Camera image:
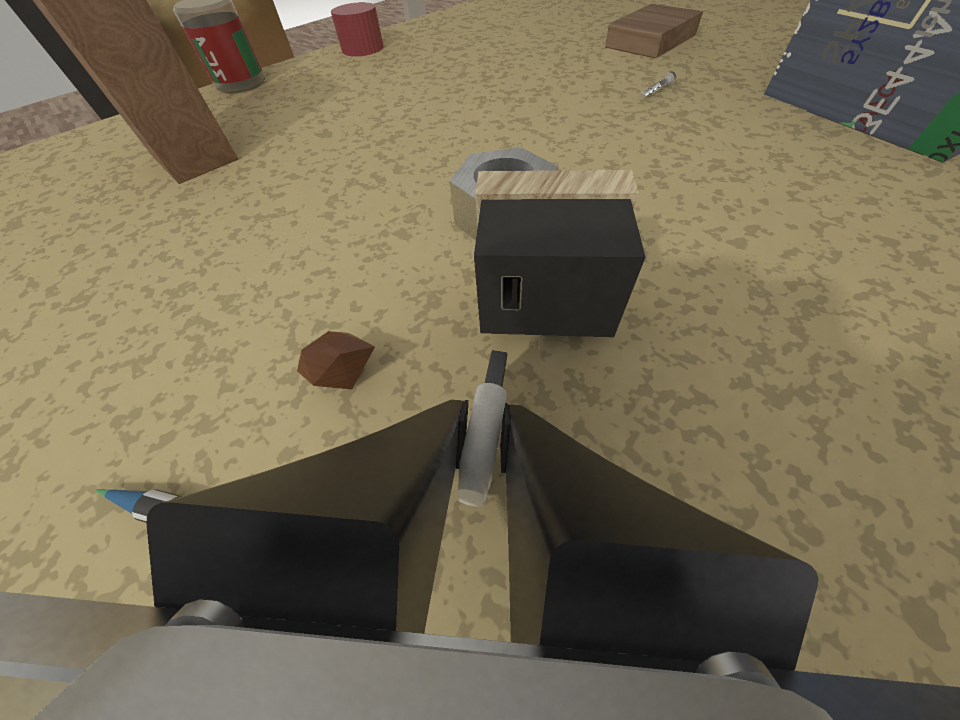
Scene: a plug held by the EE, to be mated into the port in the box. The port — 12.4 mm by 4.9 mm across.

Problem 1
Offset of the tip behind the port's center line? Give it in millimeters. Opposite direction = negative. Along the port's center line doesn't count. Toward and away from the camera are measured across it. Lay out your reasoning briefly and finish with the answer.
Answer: Tip at (498, 362), port at (511, 293)
Gap along the axis ≈ 13.8 mm
Pushed straight in, it lands at (500, 325)
Its miss has a component of 32.3 px away from the viewer
Scale that way ≈ 2.33 px/mm
Offset = 32.3 / 2.33 = 13.9 mm
Final answer: 13.9
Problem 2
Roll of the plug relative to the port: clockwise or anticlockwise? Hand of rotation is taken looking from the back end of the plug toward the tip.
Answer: Clockwise
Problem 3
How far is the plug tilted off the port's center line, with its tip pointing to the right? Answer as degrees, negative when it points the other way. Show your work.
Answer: Tip at (498, 362)
30 mm back along its center line: (477, 464)
If it were straight, that would be at (491, 465)
The difference has a component of 14.0 px to the left
At about 4.15 px/mm, that's 14.0 / 4.15 = 3.4 mm
Its back end leans asin(3.4 / 30) = 7° that way, so its tip points to the right
Final answer: 7
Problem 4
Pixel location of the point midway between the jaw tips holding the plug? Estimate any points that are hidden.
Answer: (484, 422)
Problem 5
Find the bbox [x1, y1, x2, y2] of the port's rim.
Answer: [502, 276, 521, 309]
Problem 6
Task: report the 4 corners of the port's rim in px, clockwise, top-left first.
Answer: (502, 276), (521, 277), (519, 309), (502, 308)
